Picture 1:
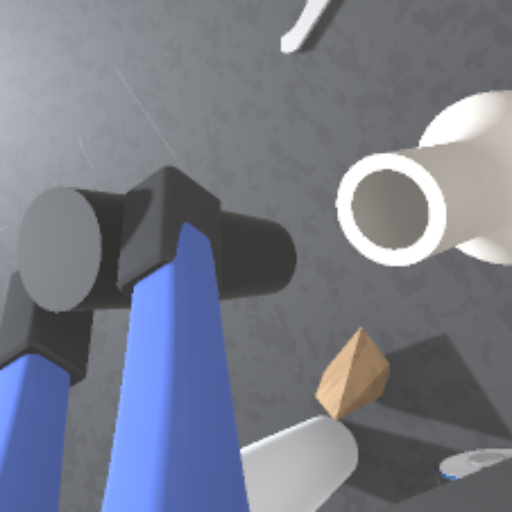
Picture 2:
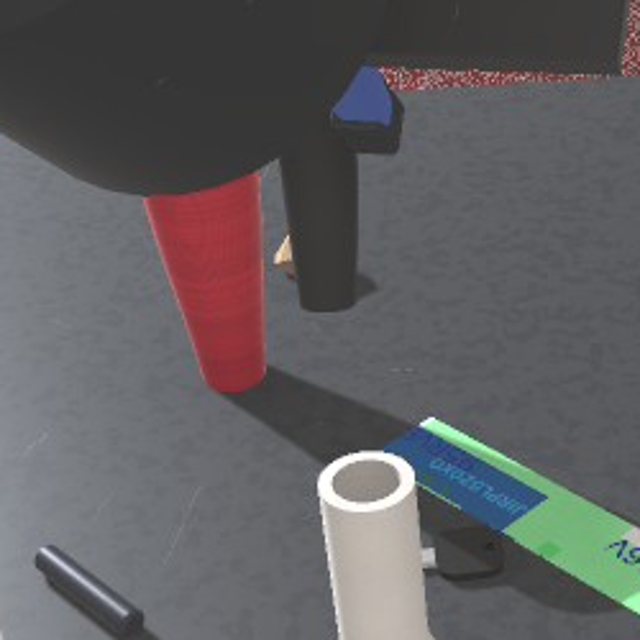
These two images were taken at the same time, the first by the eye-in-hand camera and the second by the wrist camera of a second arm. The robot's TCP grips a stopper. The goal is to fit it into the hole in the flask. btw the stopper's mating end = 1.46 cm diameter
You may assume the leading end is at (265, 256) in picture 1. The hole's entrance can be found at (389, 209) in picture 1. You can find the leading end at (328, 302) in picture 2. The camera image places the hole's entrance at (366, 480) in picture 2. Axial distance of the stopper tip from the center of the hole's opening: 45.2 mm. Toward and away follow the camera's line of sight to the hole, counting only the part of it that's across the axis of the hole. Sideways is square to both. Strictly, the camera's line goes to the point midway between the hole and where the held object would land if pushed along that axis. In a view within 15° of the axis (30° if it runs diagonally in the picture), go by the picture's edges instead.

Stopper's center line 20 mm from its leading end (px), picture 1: (183, 253)
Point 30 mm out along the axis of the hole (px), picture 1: (321, 228)
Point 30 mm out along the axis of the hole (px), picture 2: (353, 365)
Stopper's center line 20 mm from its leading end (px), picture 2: (321, 203)
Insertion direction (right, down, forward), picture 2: [0.08, 0.78, 0.62]
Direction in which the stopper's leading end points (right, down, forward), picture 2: [0.05, 0.89, 0.46]
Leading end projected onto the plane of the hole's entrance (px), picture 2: (350, 481)
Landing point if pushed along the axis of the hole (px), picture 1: (377, 222)

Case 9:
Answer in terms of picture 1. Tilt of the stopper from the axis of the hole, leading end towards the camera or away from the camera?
Towards

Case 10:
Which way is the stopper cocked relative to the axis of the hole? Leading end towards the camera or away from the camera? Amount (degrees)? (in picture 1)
4° towards

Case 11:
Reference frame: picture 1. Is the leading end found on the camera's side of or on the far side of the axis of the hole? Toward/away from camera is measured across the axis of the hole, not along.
Far side

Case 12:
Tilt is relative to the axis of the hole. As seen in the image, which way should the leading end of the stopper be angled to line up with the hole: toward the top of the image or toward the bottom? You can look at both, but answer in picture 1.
top

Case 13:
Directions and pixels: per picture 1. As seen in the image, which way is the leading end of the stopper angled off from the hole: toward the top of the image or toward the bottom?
bottom

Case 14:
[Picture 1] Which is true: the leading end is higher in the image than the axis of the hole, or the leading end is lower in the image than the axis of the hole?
Lower

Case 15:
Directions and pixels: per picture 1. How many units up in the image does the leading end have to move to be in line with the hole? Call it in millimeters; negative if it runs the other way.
2
